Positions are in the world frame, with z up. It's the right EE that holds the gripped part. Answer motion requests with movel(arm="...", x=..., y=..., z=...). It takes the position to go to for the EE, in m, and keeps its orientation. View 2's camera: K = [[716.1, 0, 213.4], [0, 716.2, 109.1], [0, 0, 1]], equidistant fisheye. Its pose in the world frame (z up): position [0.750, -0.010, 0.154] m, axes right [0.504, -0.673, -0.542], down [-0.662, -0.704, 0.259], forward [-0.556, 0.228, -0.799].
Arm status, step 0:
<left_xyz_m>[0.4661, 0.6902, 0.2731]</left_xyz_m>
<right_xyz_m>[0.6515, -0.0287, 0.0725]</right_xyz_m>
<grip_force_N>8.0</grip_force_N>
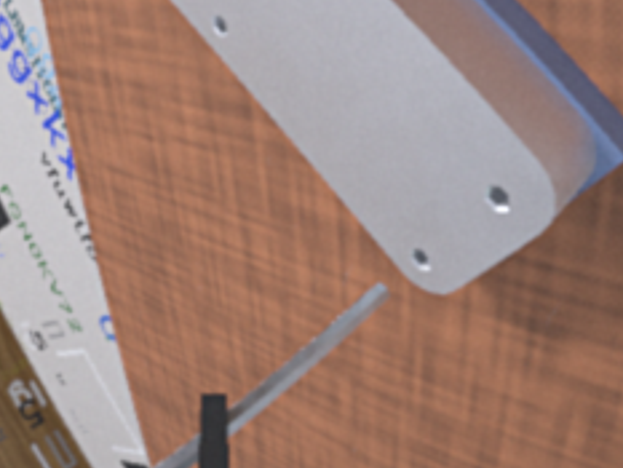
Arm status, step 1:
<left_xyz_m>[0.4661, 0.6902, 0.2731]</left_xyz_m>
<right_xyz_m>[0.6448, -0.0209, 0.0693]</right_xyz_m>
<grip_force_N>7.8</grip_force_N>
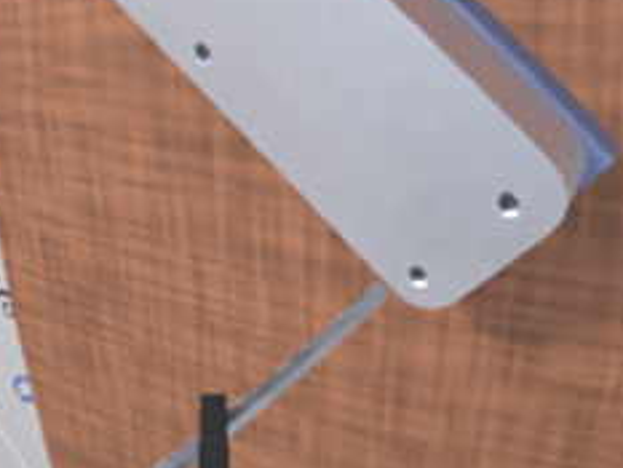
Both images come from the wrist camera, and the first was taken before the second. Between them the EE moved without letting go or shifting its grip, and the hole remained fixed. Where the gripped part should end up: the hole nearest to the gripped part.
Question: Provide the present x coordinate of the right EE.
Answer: 0.6448 m
